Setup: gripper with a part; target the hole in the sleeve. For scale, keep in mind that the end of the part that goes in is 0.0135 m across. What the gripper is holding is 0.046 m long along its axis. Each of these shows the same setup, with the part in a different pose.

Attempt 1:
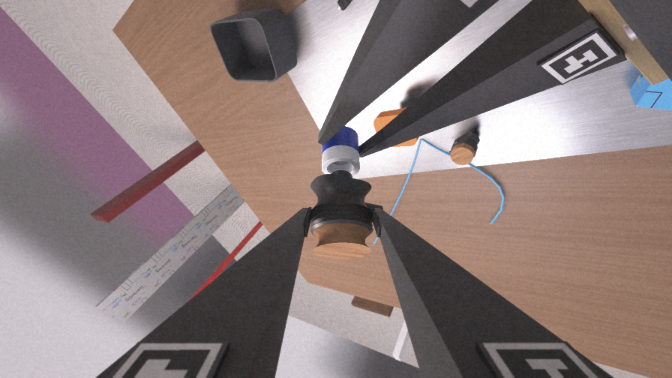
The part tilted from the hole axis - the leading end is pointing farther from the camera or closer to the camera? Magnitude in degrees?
0 degrees

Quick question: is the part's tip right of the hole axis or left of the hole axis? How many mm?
0 mm

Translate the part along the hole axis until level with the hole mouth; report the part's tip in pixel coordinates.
[340, 169]

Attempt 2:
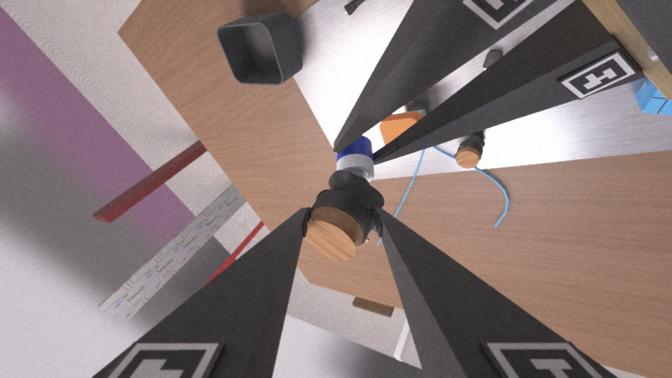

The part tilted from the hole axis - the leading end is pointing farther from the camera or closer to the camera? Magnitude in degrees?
Farther, 19 degrees

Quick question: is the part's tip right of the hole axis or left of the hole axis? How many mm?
Right, 3 mm

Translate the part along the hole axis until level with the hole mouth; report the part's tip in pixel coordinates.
[360, 178]

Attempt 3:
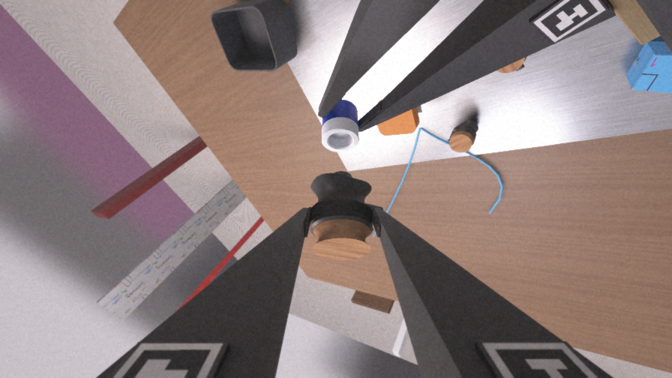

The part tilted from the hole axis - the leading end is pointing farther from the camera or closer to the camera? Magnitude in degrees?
Farther, 5 degrees

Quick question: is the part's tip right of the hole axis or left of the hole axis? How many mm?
0 mm

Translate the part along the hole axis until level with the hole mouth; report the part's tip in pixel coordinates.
[340, 148]

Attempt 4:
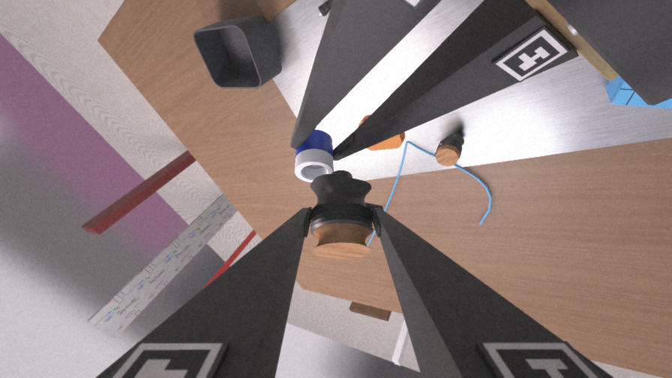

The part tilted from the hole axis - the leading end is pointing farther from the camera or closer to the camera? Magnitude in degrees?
Closer, 1 degree

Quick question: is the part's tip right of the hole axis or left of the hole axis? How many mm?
Right, 16 mm

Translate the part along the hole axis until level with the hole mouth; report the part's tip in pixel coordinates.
[340, 172]

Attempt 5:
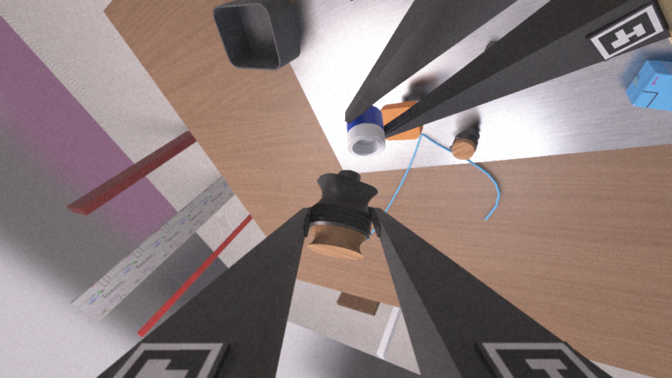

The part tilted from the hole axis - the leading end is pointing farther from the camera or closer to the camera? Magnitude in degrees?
Closer, 4 degrees

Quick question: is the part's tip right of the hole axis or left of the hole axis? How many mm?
Left, 11 mm

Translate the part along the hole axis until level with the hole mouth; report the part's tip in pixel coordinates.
[349, 152]

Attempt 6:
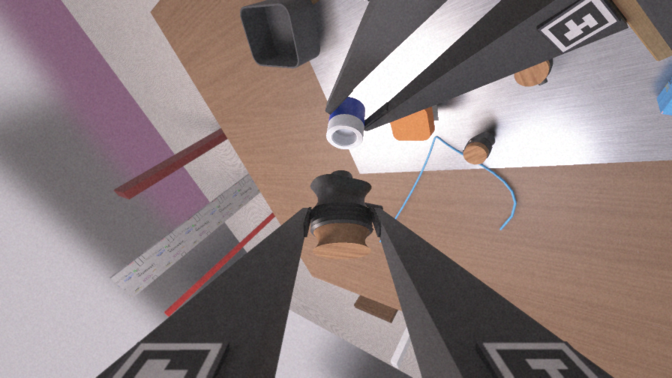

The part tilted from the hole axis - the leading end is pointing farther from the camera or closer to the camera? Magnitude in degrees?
0 degrees

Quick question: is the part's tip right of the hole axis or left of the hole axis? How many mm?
0 mm

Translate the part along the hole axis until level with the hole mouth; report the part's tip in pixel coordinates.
[344, 143]

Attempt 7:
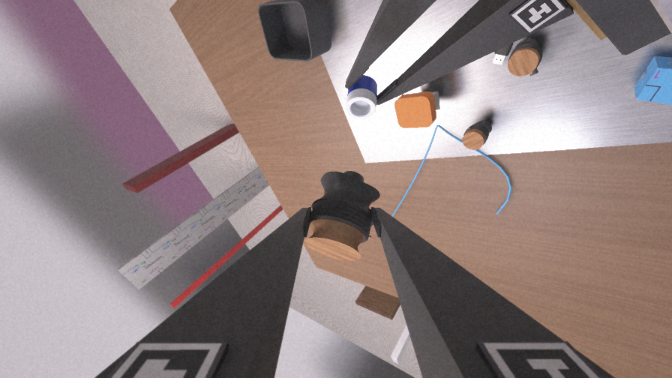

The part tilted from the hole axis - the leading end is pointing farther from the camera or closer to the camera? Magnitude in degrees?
Farther, 1 degree

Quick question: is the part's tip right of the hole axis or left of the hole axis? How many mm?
0 mm

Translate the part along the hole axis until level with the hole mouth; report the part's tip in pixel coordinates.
[362, 95]

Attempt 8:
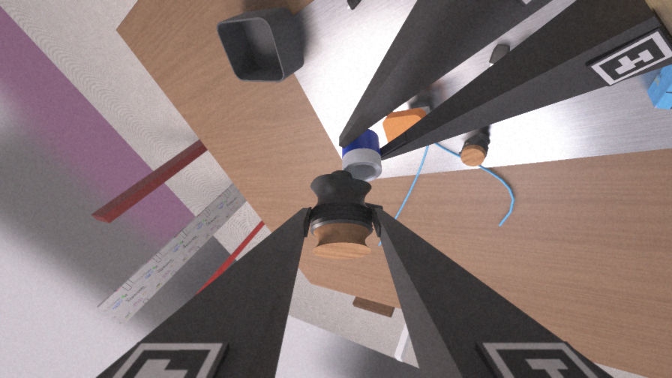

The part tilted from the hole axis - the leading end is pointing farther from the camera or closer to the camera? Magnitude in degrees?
0 degrees

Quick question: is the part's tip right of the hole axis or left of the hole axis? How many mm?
Left, 13 mm

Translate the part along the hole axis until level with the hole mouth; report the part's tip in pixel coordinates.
[340, 175]
